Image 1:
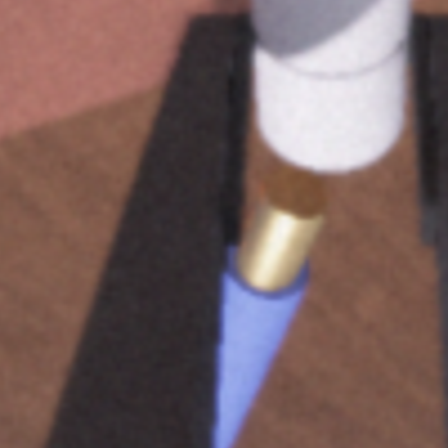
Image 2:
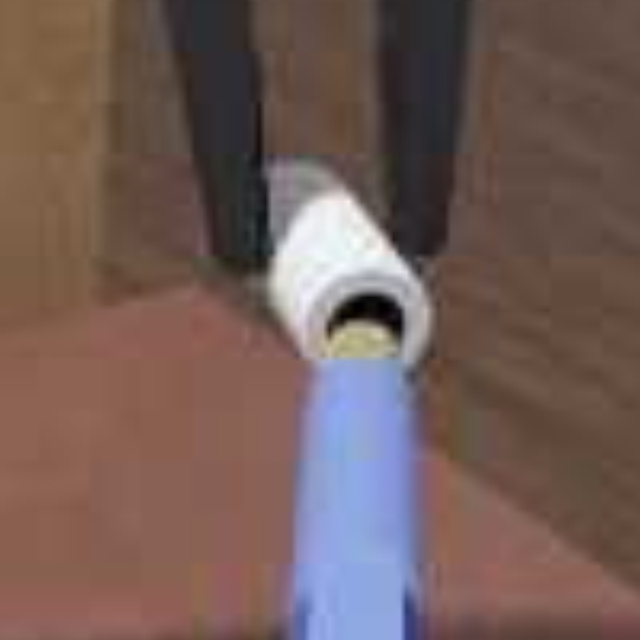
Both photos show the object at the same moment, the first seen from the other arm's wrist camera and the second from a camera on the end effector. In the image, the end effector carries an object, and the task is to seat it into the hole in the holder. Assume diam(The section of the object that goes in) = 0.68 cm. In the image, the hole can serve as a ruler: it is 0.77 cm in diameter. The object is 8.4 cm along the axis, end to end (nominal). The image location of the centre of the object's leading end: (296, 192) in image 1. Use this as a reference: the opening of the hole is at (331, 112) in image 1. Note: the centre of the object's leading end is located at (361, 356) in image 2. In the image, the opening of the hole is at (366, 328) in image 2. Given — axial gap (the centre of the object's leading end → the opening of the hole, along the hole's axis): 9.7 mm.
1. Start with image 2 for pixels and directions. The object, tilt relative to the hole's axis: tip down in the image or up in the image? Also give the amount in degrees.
Down, 5°
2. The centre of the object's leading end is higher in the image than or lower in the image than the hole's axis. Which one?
Higher
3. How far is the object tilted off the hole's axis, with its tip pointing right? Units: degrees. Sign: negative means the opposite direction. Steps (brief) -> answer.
Tip at (361, 356)
30 mm back along its center line: (358, 497)
If it were straight, that would be at (468, 521)
The difference has a component of 105.8 px left
At about 12.75 px/mm, that's 105.8 / 12.75 = 8.3 mm
Its tail end leans asin(8.3 / 30) = 16° that way, so its tip points right
Answer: 16
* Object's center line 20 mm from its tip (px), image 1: (247, 308)
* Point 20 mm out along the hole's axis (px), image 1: (331, 231)
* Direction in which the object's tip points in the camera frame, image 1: [0.28, -0.68, -0.67]
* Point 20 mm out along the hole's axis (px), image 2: (431, 424)
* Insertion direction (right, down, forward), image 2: [-0.27, -0.59, 0.76]
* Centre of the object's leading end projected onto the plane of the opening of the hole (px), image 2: (332, 312)
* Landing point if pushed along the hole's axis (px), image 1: (294, 131)
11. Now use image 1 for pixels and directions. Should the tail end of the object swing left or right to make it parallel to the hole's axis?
Right
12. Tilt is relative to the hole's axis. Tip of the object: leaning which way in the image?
Right
